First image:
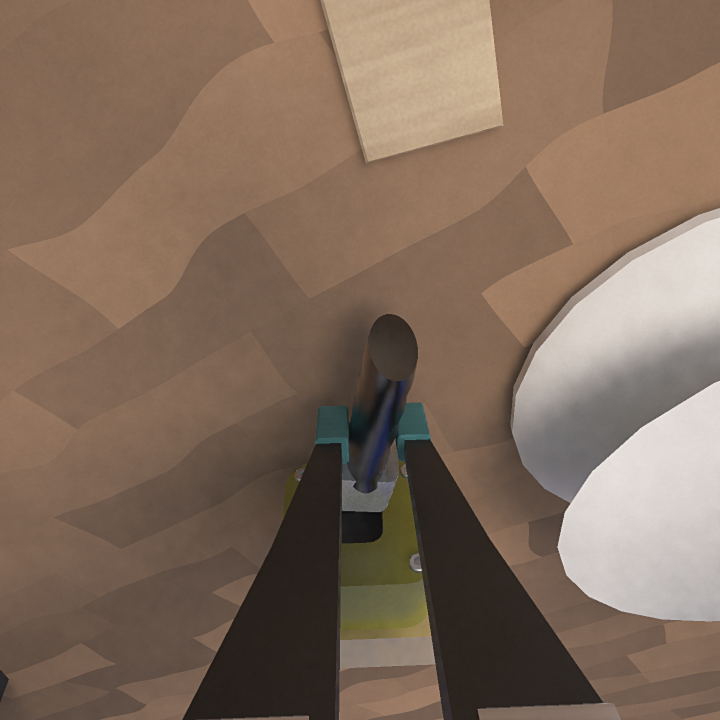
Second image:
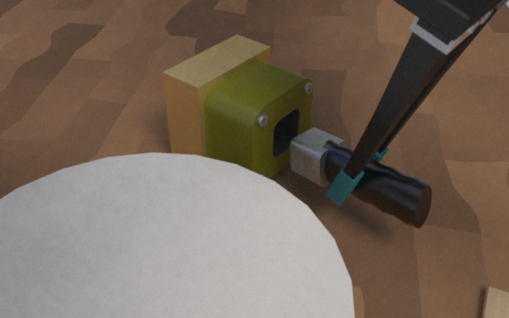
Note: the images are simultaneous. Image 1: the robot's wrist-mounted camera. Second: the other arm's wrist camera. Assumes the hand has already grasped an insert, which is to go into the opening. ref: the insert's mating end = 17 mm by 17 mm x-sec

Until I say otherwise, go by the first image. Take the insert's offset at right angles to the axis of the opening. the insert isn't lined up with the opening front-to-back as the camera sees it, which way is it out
back, away from the camera
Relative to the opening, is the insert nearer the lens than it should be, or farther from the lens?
Farther
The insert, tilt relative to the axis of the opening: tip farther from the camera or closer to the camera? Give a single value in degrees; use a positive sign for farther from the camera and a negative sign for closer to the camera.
+7
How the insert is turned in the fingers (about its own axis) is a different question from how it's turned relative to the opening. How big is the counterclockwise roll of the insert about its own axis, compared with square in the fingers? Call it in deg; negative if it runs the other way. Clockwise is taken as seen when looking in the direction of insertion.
-1
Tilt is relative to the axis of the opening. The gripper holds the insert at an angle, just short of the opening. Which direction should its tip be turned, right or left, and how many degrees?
Right, 9 degrees
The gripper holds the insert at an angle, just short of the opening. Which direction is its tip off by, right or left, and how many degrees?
Left, 9 degrees
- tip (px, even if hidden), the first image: (357, 485)
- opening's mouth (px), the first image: (349, 513)
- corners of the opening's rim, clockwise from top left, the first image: (317, 487), (380, 485), (384, 541), (315, 544)
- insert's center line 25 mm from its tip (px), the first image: (369, 437)
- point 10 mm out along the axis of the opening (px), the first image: (348, 494)
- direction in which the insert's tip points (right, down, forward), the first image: [-0.13, 0.64, 0.75]
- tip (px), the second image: (303, 149)
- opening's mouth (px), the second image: (286, 132)
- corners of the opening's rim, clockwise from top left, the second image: (273, 124), (300, 105), (297, 140), (272, 160)
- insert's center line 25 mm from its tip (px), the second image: (347, 170)
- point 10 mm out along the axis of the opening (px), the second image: (304, 141)
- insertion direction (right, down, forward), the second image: [-0.77, -0.39, 0.50]
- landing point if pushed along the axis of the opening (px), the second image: (282, 139)
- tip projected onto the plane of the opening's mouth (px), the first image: (358, 507)
